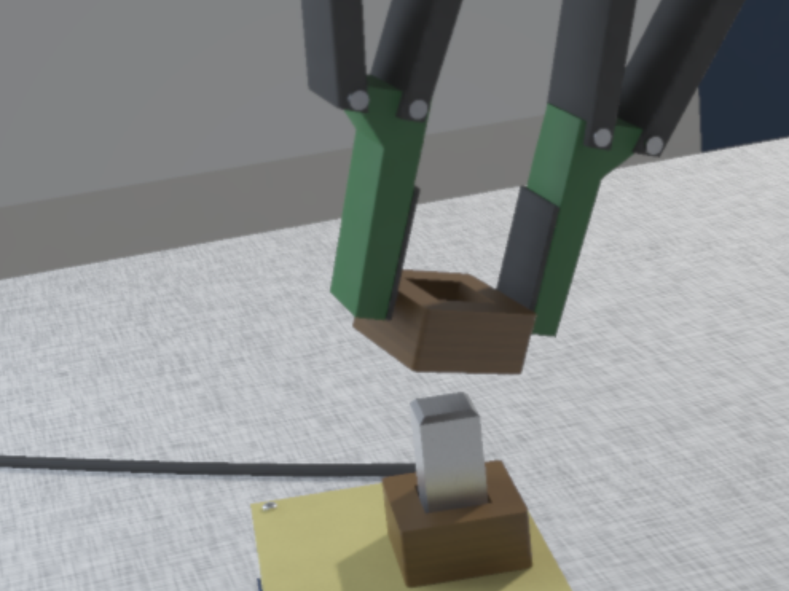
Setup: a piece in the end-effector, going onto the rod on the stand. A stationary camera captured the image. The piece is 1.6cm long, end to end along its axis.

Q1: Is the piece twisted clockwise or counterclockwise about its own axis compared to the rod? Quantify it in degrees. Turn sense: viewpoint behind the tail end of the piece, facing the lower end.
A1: counterclockwise, 20 degrees

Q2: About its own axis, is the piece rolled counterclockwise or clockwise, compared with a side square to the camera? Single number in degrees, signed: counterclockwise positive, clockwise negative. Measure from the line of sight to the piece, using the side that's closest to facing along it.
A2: 35

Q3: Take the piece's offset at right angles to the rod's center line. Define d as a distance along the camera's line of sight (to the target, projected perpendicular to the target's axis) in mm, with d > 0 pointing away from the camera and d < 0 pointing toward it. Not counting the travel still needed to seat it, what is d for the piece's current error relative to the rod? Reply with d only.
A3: 3.6

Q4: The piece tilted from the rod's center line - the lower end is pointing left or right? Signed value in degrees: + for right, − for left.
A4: -18

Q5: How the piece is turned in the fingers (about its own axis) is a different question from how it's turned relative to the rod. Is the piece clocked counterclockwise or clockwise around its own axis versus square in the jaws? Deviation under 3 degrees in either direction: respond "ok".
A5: counterclockwise

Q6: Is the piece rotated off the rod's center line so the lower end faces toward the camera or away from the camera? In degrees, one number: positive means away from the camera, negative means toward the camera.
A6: -3

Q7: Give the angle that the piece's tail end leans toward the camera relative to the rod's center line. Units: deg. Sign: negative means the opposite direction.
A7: -3
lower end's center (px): [435, 350]
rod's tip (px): [443, 403]
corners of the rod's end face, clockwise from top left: [415, 398], [462, 391], [472, 409], [424, 416]
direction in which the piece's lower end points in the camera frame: [-0.21, 0.94, 0.26]
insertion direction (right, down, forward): [0.11, 0.94, 0.32]
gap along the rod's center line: 13.4 mm
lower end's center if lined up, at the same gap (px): [438, 355]
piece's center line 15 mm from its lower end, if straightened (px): [430, 295]
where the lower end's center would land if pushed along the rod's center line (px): [440, 398]
